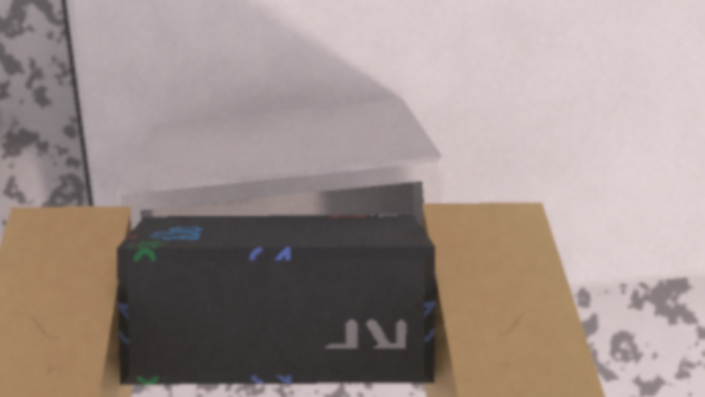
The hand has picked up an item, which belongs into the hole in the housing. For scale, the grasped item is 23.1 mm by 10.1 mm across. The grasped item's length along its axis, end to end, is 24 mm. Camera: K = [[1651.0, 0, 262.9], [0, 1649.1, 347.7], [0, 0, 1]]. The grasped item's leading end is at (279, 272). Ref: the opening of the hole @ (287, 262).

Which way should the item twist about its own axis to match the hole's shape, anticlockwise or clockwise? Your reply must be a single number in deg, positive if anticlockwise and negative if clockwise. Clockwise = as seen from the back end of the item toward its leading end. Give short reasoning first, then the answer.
Across its leading end, its midline runs from (155, 273) to (402, 271)
Matched to the hole, that would run from (156, 284) to (402, 259)
So it's rolled about 5° clockwise
=> +5

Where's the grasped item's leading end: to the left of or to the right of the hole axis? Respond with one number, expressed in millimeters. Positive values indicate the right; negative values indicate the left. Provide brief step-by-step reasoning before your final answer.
Leading end at (279, 272), hole at (287, 262)
Gap along the axis ≈ 4.1 mm
Pushed straight in, it lands at (278, 262)
Its miss has a component of 8.9 px to the left
Scale that way ≈ 11.2 px/mm
Offset = 8.9 / 11.2 = 0.8 mm
=> -0.8

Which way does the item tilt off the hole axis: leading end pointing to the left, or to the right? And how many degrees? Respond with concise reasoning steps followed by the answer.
Leading end at (279, 272)
20 mm back along its center line: (276, 308)
If it were straight, that would be at (279, 328)
The difference has a component of 3.2 px to the left
At about 13.32 px/mm, that's 3.2 / 13.32 = 0.2 mm
Its back end leans asin(0.2 / 20) = 1° that way, so its leading end points to the right
=> 1 degree right

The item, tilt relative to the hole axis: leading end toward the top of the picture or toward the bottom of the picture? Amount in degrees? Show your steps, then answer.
Leading end at (279, 272)
20 mm back along its center line: (276, 308)
If it were straight, that would be at (279, 328)
The difference has a component of 19.8 px toward the top of the picture
At about 12.92 px/mm, that's 19.8 / 12.92 = 1.5 mm
Its back end leans asin(1.5 / 20) = 4° that way, so its leading end points toward the bottom of the picture
=> 4 degrees down

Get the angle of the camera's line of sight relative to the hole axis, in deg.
12

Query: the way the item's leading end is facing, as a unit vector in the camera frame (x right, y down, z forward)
[0.02, -0.18, 0.98]

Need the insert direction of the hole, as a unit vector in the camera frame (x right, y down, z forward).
[0.01, -0.26, 0.97]

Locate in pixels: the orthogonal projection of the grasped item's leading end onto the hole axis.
(288, 271)
